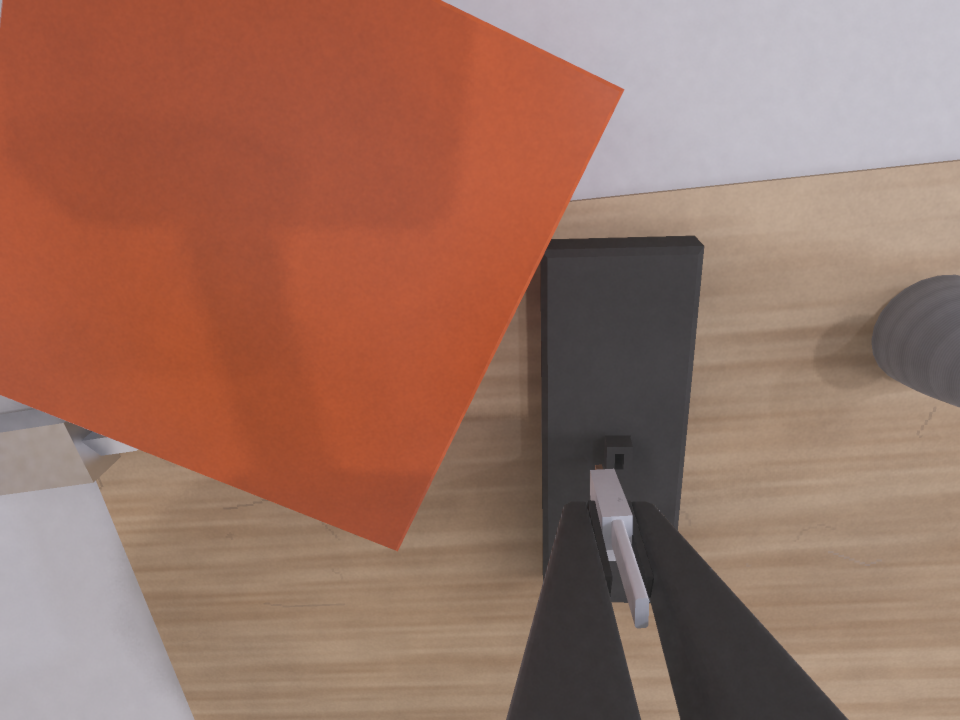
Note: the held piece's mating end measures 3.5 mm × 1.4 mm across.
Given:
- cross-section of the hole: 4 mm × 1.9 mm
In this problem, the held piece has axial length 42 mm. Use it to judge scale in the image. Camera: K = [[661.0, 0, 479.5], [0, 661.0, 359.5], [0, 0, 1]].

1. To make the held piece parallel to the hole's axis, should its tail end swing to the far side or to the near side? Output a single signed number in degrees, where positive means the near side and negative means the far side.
0
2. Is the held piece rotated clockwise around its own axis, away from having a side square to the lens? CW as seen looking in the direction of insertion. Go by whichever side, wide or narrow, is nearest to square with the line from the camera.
yes
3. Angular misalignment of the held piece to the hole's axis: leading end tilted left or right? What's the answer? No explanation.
left
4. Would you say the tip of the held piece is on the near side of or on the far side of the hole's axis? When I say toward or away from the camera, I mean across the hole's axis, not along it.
far side
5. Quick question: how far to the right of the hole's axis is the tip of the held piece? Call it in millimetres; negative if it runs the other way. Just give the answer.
-4.8
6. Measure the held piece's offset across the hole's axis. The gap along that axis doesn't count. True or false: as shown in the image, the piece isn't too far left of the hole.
False
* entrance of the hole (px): (619, 461)
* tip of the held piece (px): (598, 471)
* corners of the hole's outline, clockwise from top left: (615, 453), (624, 453), (623, 469), (614, 469)
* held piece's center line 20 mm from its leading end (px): (615, 527)
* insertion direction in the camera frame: [0.07, -0.40, 0.91]
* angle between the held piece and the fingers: 5°
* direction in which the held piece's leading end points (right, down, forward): [0.00, -0.38, 0.92]
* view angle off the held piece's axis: 34°
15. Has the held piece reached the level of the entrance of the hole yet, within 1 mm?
yes
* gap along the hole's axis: 0.2 mm
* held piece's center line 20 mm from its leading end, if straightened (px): (607, 529)
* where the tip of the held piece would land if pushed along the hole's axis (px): (598, 470)
